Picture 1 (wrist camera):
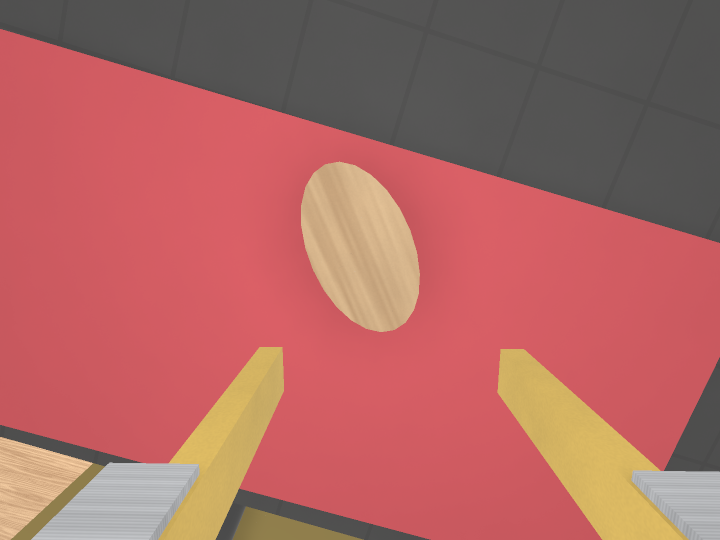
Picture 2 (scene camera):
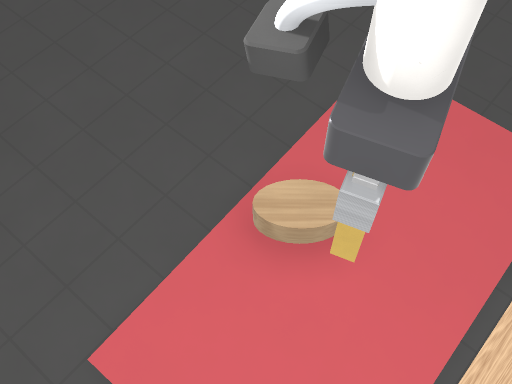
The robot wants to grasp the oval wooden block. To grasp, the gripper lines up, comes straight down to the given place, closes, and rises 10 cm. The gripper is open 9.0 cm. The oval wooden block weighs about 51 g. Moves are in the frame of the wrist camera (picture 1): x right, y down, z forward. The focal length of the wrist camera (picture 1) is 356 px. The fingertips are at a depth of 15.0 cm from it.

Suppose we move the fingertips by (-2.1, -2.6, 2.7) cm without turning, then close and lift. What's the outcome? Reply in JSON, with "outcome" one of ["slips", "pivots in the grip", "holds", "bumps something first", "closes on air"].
{"outcome": "holds"}
